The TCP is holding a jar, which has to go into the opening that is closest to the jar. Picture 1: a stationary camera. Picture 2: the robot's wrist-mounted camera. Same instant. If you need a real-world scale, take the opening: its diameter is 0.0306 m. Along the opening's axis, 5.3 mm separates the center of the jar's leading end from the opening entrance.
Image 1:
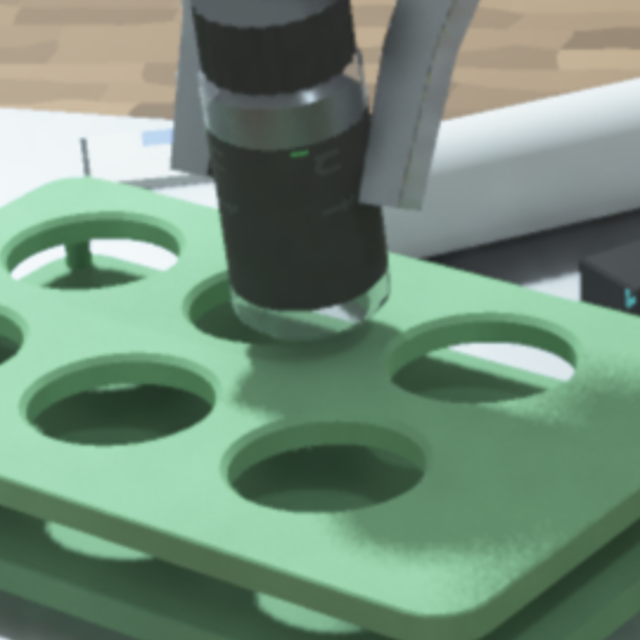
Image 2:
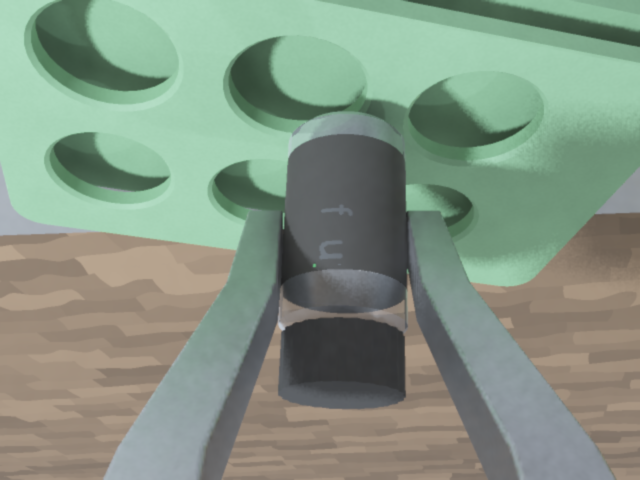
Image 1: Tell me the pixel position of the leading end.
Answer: (313,303)
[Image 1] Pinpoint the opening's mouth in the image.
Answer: (278,301)
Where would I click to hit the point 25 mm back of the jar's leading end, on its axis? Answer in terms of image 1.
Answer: (295,172)
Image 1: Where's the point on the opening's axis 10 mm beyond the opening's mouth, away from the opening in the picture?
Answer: (274,246)
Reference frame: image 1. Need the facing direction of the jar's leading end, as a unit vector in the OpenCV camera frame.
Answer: [0.14, 0.85, 0.51]
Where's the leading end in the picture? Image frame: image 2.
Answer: (346,138)
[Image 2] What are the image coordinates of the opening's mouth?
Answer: (297,92)
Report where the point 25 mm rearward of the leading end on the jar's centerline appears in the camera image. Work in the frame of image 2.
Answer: (344,240)
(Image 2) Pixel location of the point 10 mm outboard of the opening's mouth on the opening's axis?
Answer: (295,127)
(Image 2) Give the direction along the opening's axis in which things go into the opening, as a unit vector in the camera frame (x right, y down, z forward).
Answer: [0.03, -0.85, 0.53]
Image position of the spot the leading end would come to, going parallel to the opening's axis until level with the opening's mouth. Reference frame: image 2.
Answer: (347,121)
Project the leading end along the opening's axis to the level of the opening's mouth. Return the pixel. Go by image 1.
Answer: (315,333)
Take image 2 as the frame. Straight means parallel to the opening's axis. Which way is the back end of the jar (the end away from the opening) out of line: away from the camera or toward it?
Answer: Away from the camera
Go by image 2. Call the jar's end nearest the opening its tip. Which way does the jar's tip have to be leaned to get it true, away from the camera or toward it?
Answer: Away
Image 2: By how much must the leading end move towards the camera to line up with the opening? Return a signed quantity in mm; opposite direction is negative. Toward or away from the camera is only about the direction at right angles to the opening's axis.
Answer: +8.8
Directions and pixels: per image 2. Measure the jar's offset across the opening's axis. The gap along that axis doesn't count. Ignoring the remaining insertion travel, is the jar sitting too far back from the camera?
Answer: Yes.
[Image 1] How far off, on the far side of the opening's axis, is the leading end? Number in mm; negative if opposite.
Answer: -13.2
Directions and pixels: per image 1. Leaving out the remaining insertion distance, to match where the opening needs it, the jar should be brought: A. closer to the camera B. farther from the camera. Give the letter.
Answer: B
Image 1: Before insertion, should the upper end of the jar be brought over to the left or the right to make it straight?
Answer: right
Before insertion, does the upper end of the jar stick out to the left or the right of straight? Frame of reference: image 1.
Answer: left
